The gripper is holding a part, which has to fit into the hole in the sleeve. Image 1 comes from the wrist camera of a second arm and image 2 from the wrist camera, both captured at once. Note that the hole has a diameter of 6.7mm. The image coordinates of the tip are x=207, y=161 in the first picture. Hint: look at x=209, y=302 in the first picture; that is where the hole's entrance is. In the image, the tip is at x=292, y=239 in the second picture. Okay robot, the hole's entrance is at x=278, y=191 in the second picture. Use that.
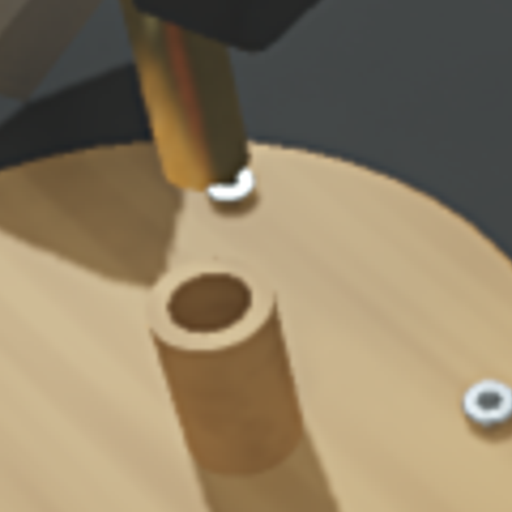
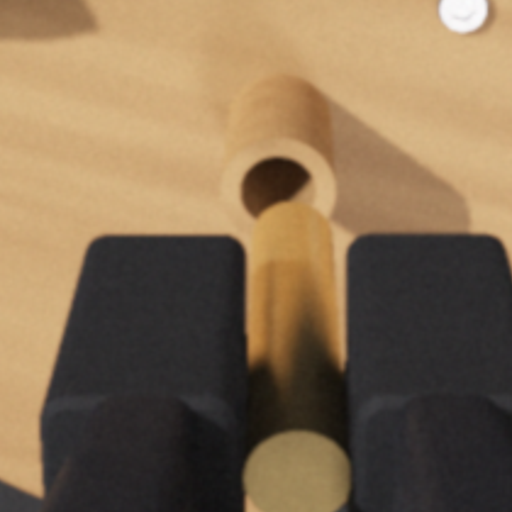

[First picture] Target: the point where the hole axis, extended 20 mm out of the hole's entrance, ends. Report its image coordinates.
x=156, y=106
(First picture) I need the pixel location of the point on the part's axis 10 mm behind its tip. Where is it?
x=181, y=53
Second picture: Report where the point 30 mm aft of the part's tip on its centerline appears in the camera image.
x=297, y=460
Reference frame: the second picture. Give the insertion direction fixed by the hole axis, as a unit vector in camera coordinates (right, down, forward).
[-0.01, -0.29, 0.96]
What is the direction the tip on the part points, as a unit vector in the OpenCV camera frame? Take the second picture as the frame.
[-0.02, -0.29, 0.96]
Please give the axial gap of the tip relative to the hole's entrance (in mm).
14 mm
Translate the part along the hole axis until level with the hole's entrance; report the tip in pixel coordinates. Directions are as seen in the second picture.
x=292, y=168
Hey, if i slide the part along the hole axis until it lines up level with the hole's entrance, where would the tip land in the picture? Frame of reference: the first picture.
x=239, y=290
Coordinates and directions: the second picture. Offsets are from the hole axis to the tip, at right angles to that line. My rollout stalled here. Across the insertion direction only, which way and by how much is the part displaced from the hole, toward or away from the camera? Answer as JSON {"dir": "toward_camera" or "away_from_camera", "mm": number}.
{"dir": "toward_camera", "mm": 2}
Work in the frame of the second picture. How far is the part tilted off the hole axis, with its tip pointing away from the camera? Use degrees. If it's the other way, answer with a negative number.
0
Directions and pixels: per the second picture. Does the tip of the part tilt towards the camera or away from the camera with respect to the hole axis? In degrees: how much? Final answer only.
0°
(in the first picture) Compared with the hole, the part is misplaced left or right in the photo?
Right
